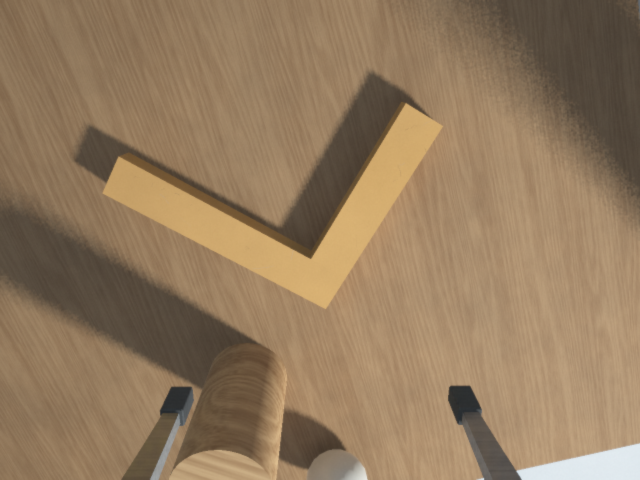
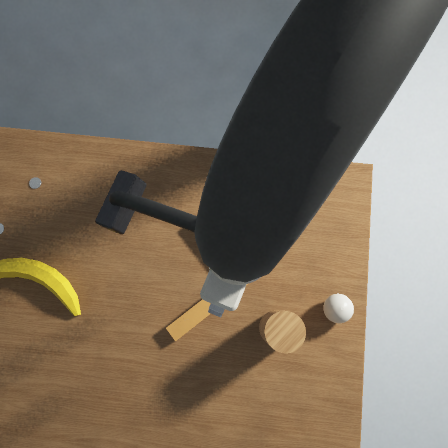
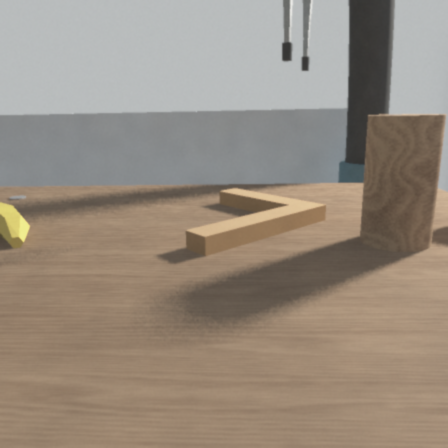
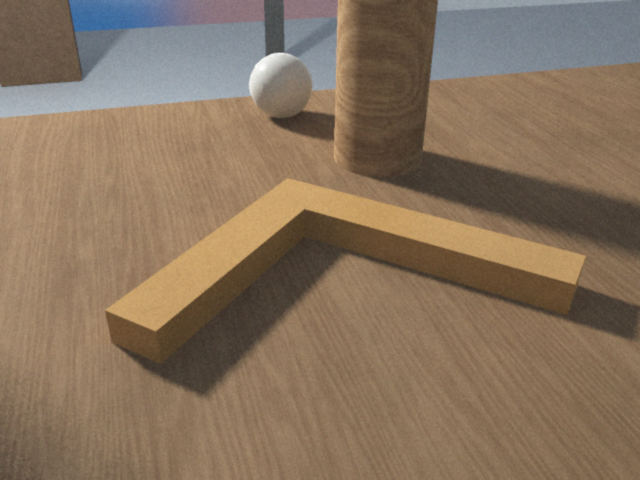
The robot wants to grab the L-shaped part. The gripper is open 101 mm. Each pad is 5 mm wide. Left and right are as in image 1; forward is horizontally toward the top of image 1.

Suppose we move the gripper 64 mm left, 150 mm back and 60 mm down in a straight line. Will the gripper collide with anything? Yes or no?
No
